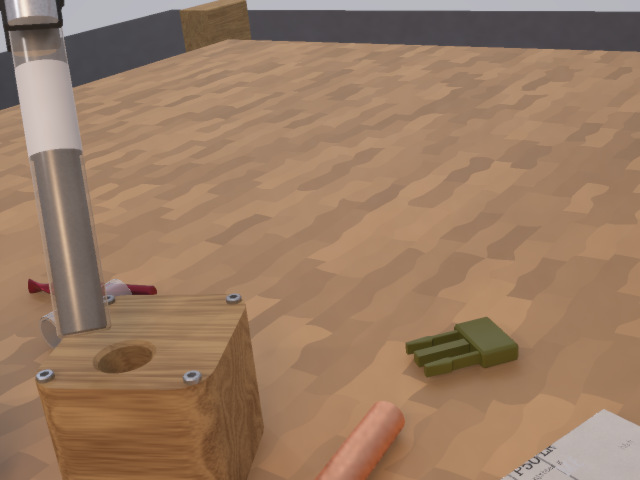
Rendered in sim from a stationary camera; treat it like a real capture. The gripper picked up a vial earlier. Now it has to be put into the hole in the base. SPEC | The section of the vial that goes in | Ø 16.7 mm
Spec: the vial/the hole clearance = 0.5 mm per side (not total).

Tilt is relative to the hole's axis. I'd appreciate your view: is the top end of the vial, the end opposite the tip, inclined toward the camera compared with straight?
No

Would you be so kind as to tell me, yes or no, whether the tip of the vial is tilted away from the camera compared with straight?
No

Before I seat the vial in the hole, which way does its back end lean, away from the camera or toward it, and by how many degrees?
Away from the camera, by 29 degrees.

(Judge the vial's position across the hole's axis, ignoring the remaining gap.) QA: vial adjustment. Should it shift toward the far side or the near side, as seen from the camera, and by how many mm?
Far side, 3 mm

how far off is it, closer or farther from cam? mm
closer, 3 mm

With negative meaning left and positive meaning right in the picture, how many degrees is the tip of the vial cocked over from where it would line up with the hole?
-4°

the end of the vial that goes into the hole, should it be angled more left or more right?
right

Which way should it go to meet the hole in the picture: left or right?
Right

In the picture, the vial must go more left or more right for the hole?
More right

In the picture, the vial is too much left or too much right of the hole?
Too much left
